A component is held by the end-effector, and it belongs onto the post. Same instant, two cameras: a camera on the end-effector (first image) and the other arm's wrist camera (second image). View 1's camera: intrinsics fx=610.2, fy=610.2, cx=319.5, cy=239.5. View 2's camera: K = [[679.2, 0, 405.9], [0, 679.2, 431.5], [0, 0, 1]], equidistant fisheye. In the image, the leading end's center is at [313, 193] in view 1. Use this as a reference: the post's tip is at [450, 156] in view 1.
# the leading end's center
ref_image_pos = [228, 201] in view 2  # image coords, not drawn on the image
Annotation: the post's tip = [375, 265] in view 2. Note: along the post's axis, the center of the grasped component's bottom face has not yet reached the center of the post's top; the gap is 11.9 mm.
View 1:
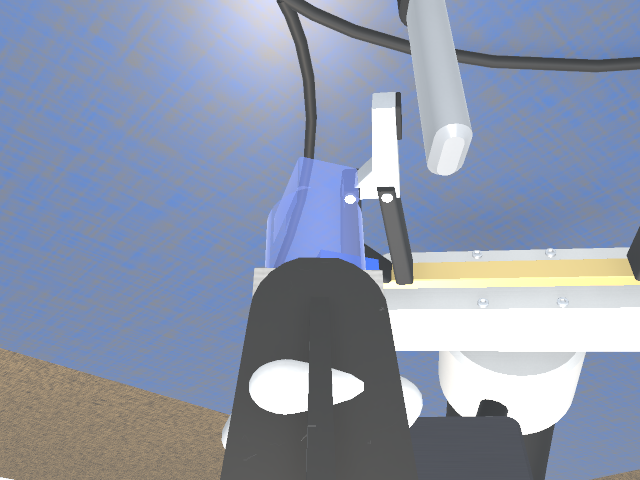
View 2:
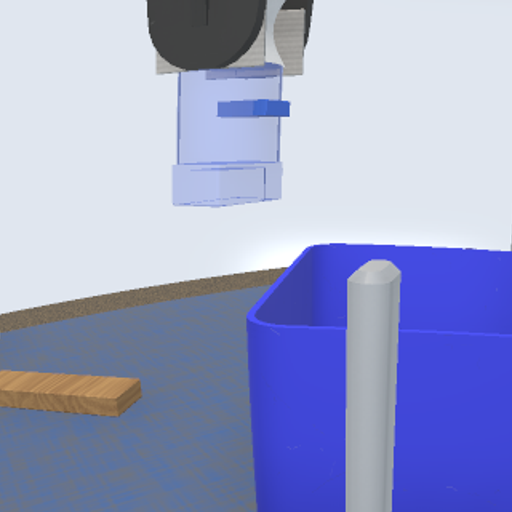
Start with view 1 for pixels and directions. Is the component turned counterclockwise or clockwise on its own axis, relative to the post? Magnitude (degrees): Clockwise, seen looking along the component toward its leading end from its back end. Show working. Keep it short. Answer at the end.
Across its leading end, its midline runs from [285, 188] to [341, 199]
Matched to the post, that would run from [284, 193] to [343, 194]
So it's rolled about 15° clockwise
Final answer: 15° clockwise
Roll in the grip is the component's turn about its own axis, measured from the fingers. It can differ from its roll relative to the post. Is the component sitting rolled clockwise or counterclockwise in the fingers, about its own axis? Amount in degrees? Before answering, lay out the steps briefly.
Across its leading end, its midline runs from [285, 188] to [341, 199]
Square in the fingers, that would run from [284, 193] to [343, 194]
So it's rolled about 15° clockwise
Final answer: 15° clockwise
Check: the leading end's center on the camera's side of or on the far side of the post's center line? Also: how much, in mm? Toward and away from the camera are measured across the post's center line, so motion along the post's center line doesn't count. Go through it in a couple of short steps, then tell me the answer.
View 1: leading end at [313, 193], post at [450, 156]
View 2: leading end at [228, 201], post at [375, 265]
Let g be the gap along the axis, d the offset away from view 1's camera, and s the offset to the right in view 1
s ≈ -30.6 mm
In view 1 it looks 2.2 mm out along the axis: 0.74 g + 0.67 d + 0.1 s = 2.2
In view 2 it looks 12.9 mm out along the axis: 0.98 g - 0.19 d - 0.01 s = 12.9
Solving: g = 11.8 mm, d = -5.2 mm
Final answer: 5.2 mm to the camera's side
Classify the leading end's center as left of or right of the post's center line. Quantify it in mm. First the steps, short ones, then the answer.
Leading end at [313, 193], post at [450, 156]
Gap along the axis ≈ 11.9 mm
Pushed straight on, it lands at [314, 153]
Its miss has a component of 135.4 px left
Scale that way ≈ 4.43 px/mm
Offset = 135.4 / 4.43 = 30.6 mm
Final answer: 30.6 mm left
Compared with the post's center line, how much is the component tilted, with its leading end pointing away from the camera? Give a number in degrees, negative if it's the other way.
1
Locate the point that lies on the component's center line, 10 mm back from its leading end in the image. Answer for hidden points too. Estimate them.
[314, 230]
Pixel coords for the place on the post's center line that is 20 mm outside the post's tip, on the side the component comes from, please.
[462, 226]
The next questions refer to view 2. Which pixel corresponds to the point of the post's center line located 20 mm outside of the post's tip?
[378, 163]
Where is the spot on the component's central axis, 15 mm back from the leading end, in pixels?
[229, 129]
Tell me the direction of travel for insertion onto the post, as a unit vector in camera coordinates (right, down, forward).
[-0.04, 0.91, 0.42]
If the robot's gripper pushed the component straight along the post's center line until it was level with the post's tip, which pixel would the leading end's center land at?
[229, 258]
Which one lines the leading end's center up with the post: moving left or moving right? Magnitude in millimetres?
29.4 mm right
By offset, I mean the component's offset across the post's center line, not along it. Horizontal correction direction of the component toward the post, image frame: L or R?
R
